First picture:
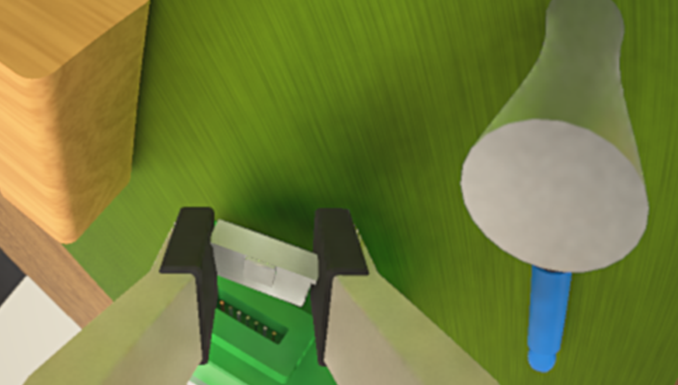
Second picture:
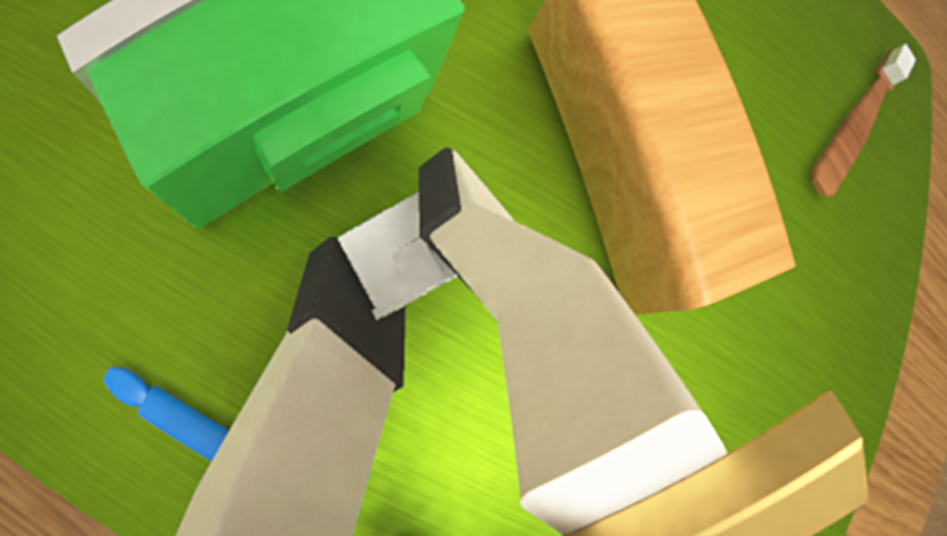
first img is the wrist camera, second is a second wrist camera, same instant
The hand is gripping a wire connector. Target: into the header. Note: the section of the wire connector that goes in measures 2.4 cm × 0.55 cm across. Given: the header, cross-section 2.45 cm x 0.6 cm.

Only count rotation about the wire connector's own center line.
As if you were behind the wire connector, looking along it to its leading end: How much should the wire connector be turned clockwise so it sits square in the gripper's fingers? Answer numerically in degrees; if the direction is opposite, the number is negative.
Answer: -20

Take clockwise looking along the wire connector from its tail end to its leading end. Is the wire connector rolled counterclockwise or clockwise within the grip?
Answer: clockwise

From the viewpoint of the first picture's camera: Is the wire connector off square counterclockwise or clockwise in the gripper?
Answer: clockwise
